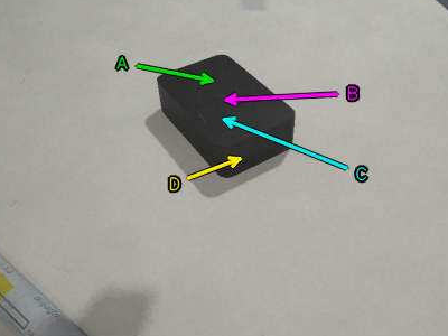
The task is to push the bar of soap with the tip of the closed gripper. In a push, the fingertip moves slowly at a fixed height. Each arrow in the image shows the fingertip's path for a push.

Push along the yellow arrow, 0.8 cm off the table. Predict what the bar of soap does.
It slides, and turns counterclockwise by about 20° (seen from above).
